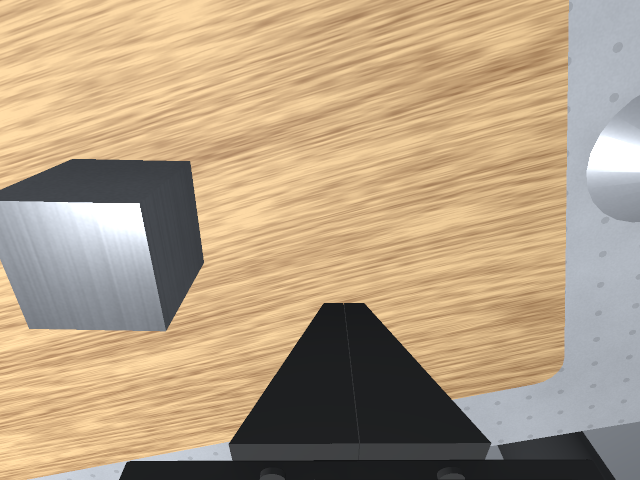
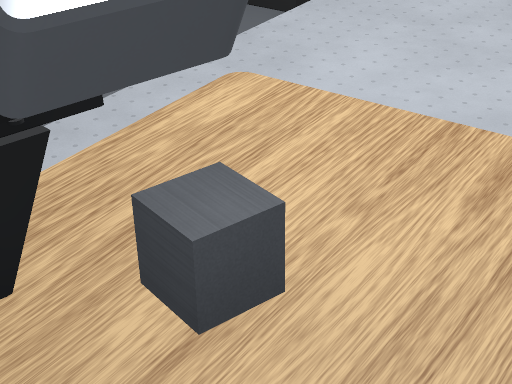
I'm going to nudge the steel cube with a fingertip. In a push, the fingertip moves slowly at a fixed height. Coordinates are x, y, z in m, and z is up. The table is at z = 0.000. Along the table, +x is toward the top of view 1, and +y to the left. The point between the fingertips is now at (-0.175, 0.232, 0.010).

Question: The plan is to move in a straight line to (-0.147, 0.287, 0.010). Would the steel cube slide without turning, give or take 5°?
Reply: Yes

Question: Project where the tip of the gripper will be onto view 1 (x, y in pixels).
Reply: (170, 237)
